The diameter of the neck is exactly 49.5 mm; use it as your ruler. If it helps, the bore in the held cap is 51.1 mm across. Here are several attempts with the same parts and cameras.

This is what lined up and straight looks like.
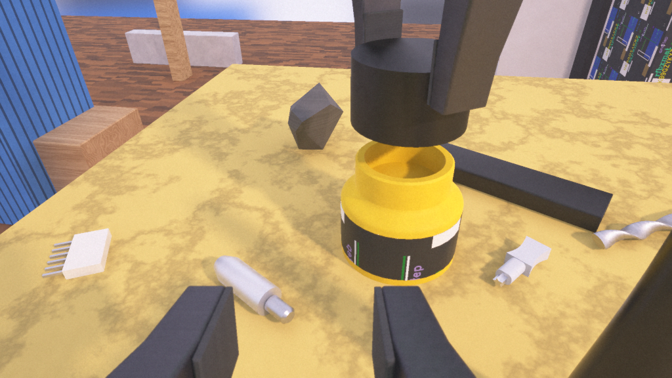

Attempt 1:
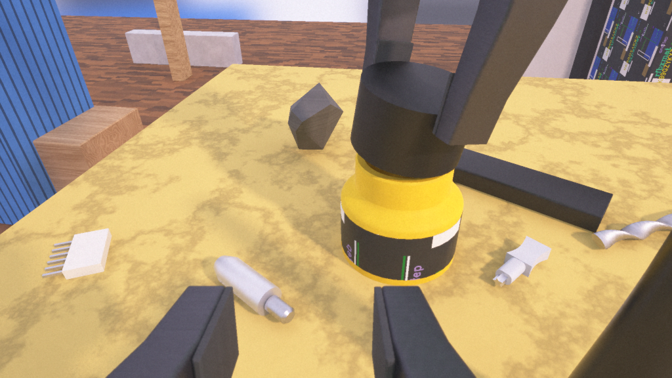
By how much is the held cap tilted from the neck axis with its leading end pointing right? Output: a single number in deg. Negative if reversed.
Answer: -9
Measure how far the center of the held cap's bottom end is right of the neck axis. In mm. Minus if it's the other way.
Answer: -0.4
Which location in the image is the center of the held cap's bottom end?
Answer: (404, 145)
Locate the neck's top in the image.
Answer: (404, 157)
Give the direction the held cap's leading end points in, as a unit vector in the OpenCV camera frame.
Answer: [-0.12, 0.78, 0.62]

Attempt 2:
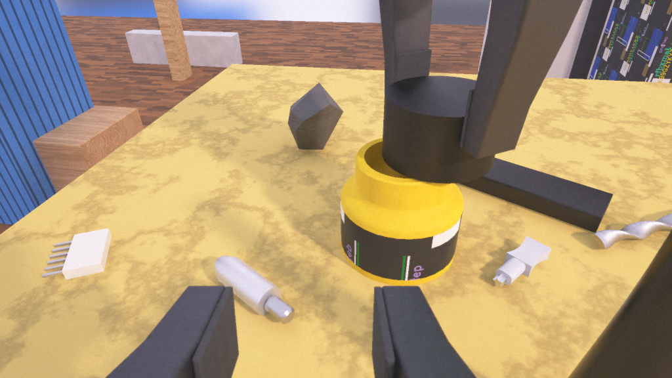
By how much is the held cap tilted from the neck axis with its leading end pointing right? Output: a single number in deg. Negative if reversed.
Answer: 0
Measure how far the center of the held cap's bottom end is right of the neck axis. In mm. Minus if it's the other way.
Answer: +15.5
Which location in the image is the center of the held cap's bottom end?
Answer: (436, 155)
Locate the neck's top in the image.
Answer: (404, 157)
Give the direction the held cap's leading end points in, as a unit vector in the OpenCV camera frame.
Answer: [0.02, 0.84, 0.54]

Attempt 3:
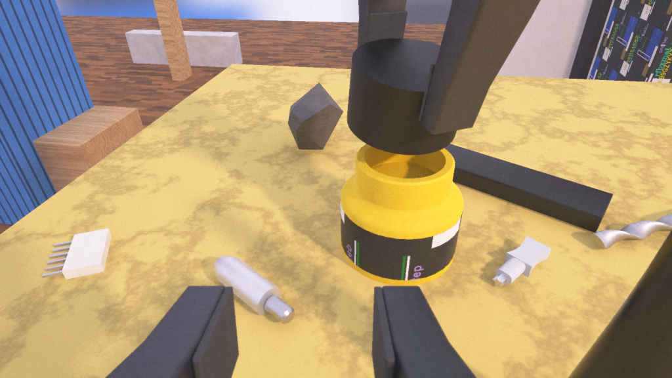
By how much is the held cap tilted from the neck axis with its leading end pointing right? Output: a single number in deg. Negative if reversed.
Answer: -6
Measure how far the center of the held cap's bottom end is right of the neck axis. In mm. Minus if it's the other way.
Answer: -3.2
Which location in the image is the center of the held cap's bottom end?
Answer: (400, 122)
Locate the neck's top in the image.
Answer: (404, 157)
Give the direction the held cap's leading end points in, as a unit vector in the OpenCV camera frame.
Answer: [-0.06, 0.74, 0.67]

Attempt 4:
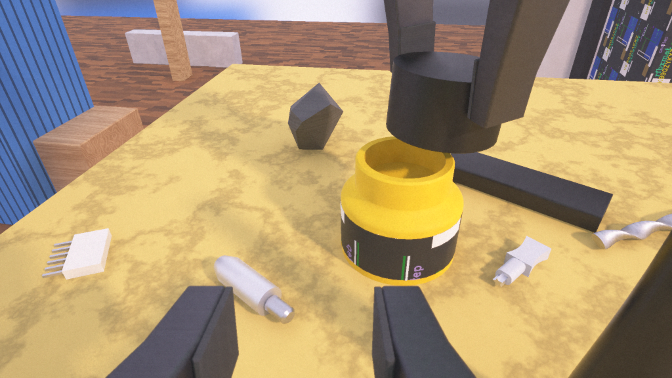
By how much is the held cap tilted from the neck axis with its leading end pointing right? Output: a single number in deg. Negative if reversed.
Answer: -3
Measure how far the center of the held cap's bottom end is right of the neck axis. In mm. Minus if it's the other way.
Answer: +16.0
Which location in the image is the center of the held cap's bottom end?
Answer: (440, 129)
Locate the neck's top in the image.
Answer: (404, 157)
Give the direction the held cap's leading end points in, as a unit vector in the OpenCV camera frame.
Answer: [-0.05, 0.86, 0.51]

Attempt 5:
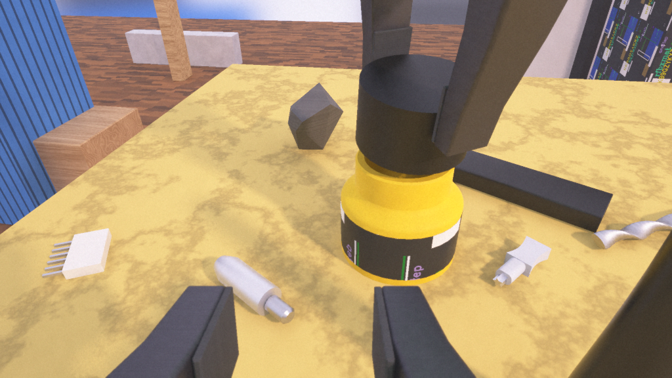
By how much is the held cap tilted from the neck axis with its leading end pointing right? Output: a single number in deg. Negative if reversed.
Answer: -4
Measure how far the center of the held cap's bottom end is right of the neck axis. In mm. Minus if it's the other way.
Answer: +2.2
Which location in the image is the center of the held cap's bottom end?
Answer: (410, 140)
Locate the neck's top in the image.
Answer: (404, 157)
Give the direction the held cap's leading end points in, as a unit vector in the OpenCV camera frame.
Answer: [-0.02, 0.74, 0.67]

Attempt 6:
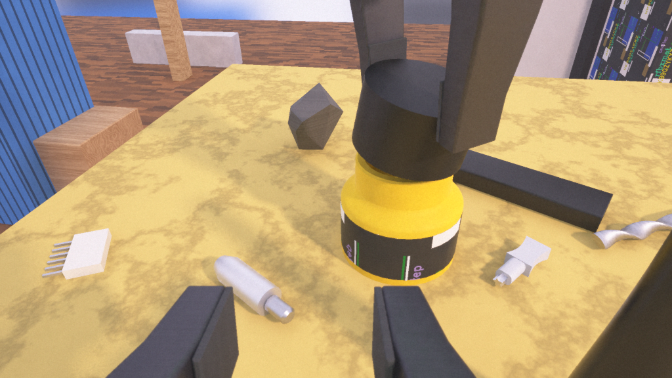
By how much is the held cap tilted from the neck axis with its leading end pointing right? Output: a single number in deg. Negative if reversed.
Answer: -11
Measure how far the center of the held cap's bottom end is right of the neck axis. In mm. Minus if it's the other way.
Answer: +0.7
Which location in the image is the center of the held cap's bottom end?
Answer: (406, 145)
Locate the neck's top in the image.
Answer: (404, 157)
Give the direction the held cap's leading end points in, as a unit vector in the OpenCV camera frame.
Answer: [-0.15, 0.75, 0.64]

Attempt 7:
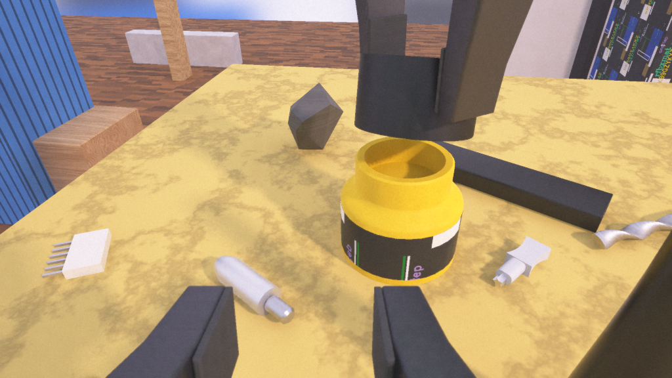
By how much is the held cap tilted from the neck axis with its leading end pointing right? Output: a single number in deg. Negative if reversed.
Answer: -2
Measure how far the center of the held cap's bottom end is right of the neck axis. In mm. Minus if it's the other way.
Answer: +2.6
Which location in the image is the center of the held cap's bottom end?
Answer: (412, 129)
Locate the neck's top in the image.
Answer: (404, 157)
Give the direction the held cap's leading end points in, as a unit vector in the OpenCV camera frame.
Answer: [-0.07, 0.95, 0.30]
